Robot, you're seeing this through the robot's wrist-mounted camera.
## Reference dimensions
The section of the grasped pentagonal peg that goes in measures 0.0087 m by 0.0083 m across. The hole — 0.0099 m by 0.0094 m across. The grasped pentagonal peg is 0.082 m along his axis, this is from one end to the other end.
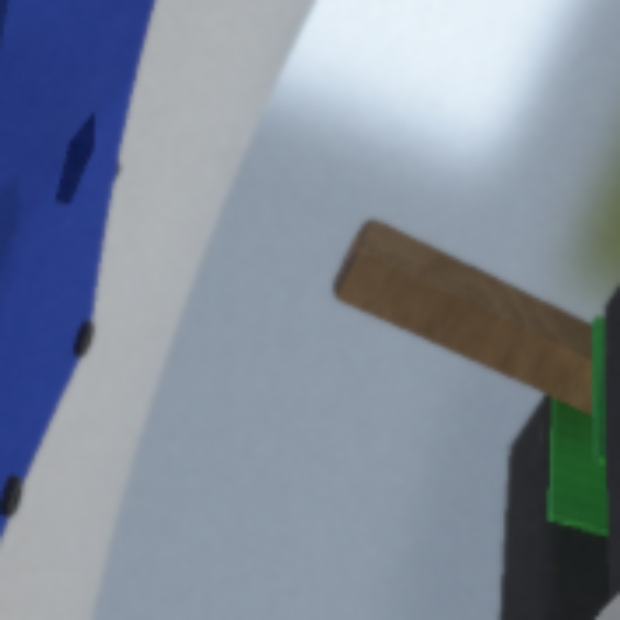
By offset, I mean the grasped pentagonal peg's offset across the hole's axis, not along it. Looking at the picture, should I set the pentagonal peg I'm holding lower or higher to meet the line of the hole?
higher

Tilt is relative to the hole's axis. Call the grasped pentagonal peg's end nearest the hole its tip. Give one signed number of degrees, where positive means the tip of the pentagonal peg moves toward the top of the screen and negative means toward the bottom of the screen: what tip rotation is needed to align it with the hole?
-5.4

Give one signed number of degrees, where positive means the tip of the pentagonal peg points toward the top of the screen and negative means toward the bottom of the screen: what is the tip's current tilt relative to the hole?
5.4

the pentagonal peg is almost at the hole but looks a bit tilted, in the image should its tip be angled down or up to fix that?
its tip should be angled down.
